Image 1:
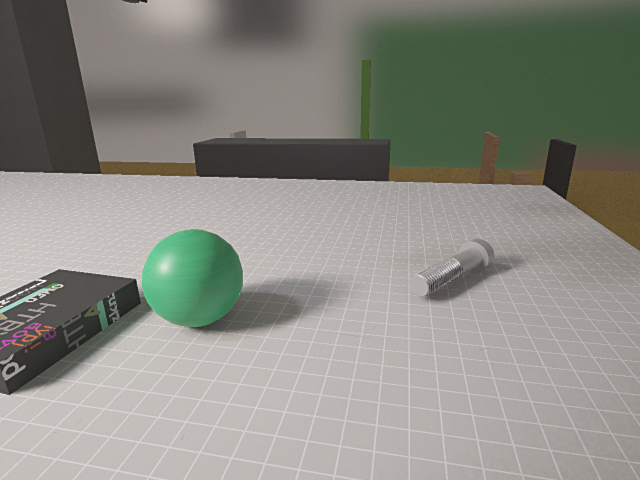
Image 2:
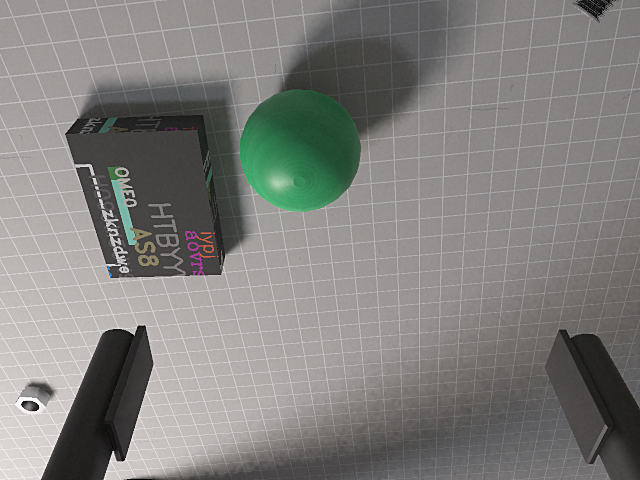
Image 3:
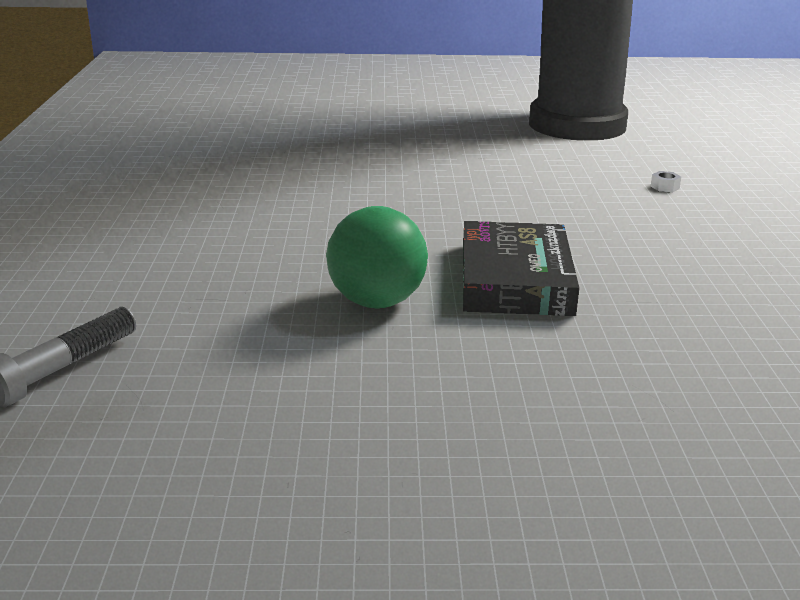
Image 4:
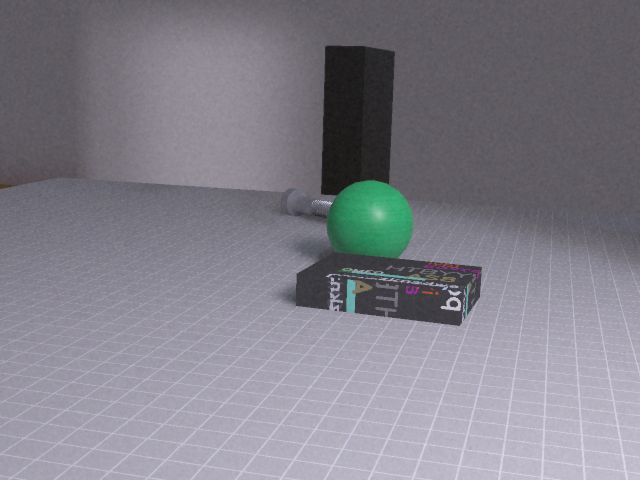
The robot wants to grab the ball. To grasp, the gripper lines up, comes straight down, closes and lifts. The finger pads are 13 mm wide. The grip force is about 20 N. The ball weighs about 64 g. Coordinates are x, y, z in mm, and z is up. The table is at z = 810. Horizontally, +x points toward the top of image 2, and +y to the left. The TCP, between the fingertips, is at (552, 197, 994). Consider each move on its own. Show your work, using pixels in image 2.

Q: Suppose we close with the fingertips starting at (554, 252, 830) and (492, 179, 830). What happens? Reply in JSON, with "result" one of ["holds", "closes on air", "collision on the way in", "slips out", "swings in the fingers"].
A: Open fingertips: (216, 86) and (365, 198)
Their height above the table: 20 mm
Way in: clear.
The fingers overlap it by 39 mm from their tips.
Width at the pads: 58 mm
Once gripped, the pads press on it head-on.
Weight: about 64 g
Center of mass: (300, 151), 3 mm horizontally from the middle of where it's gripped
The pads can hold that.
Answer: {"result": "holds"}

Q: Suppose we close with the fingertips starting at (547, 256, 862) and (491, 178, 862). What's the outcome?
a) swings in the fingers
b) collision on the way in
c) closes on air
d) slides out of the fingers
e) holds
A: Open fingertips: (198, 130) and (372, 234)
Their height above the table: 52 mm
Way in: clear.
The fingers overlap it by 7 mm from their tips.
They meet a corner or a slope.
That's too steep for friction to hold.
Answer: d
